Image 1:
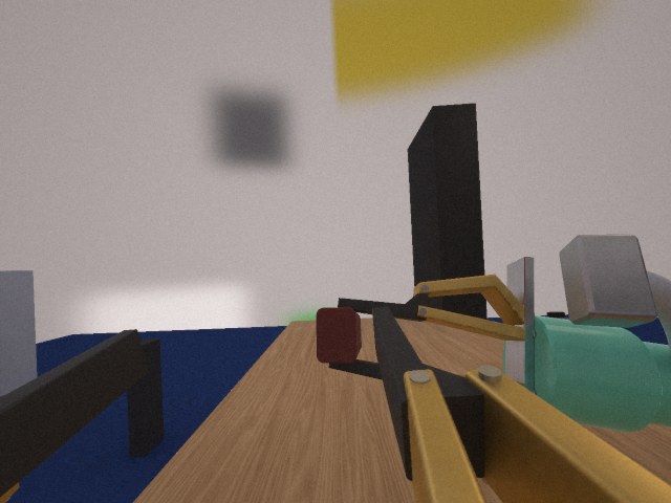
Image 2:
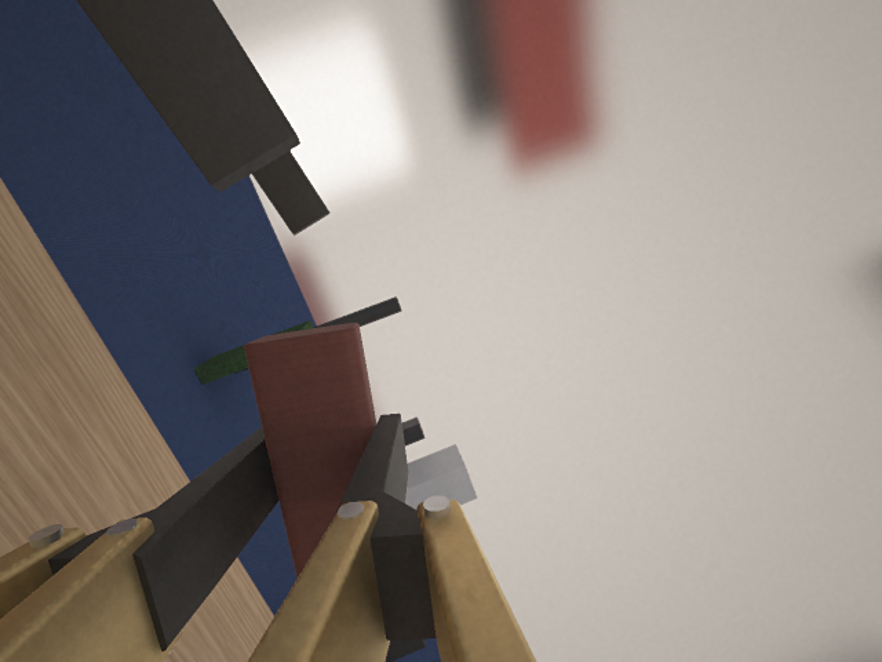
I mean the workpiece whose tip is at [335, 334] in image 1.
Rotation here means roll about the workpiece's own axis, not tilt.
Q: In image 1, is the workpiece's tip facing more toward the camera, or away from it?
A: toward
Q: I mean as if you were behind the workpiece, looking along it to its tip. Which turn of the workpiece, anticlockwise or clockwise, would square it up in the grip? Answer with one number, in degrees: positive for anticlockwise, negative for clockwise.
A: 10
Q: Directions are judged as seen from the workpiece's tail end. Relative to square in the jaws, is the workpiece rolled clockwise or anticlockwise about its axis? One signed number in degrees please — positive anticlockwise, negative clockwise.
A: -10
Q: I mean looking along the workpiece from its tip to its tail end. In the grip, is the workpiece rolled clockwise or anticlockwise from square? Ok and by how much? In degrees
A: anticlockwise, 10 degrees
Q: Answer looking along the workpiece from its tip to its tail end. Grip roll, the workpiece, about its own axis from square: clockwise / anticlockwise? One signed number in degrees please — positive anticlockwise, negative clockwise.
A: 10
